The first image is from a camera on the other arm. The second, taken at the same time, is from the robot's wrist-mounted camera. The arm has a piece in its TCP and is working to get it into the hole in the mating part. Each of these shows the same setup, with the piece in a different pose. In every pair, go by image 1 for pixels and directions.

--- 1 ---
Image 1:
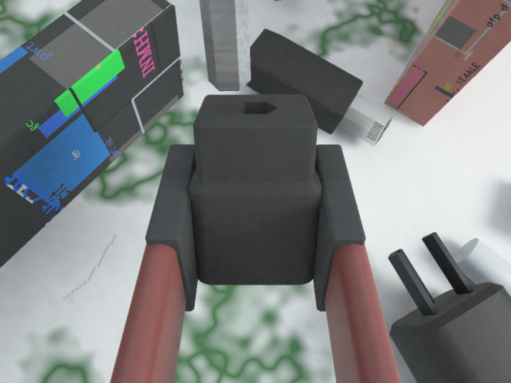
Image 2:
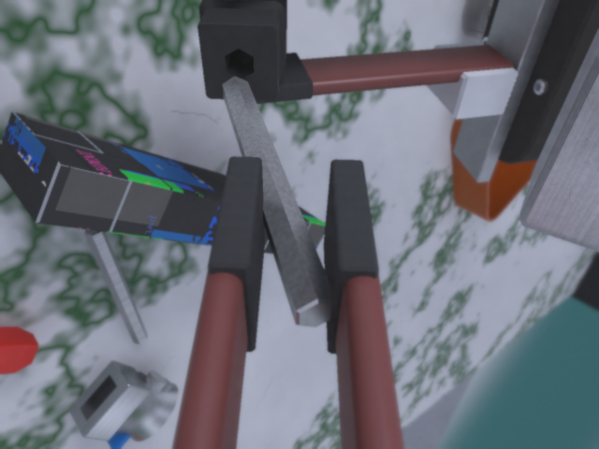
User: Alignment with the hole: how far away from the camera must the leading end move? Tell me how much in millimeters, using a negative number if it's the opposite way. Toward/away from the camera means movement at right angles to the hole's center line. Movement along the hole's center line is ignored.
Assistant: -1.1
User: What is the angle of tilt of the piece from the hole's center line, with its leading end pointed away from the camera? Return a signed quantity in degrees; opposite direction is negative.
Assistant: +16.3
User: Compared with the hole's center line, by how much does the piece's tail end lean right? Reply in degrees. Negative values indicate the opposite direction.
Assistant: -1.7
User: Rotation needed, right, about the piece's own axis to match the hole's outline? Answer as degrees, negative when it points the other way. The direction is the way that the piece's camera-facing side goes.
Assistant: 0.0
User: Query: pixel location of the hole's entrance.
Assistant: (255,107)
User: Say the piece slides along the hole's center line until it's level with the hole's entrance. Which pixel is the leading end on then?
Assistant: (230,106)

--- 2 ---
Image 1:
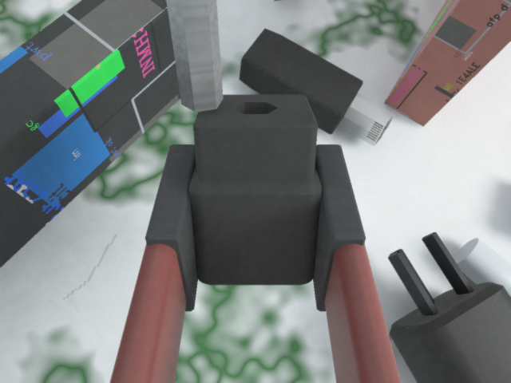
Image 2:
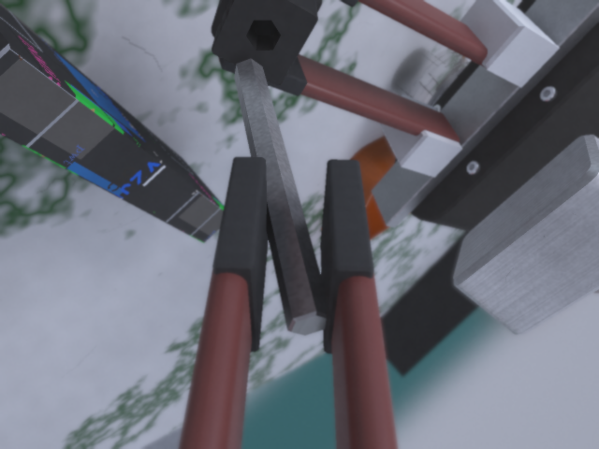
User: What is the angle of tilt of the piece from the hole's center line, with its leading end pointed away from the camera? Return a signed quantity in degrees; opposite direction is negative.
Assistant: +13.1
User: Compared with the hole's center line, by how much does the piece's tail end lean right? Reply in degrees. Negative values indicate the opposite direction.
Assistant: -1.3
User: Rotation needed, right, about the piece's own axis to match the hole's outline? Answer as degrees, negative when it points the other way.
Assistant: -15.6
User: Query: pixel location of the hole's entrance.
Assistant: (255,107)
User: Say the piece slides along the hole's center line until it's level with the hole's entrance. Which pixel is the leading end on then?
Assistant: (203,108)
